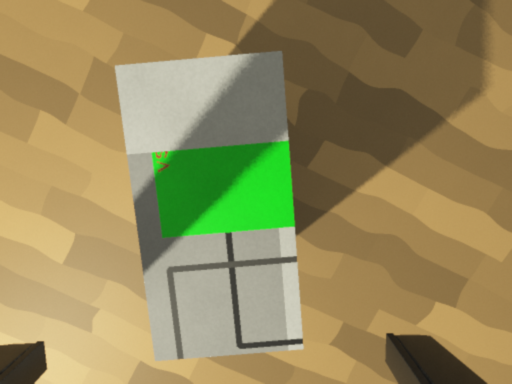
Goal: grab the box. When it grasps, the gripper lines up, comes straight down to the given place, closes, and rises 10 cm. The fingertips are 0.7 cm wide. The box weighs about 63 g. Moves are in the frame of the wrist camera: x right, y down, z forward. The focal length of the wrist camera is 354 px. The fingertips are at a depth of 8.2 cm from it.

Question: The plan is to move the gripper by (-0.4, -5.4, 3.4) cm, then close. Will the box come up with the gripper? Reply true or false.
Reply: true
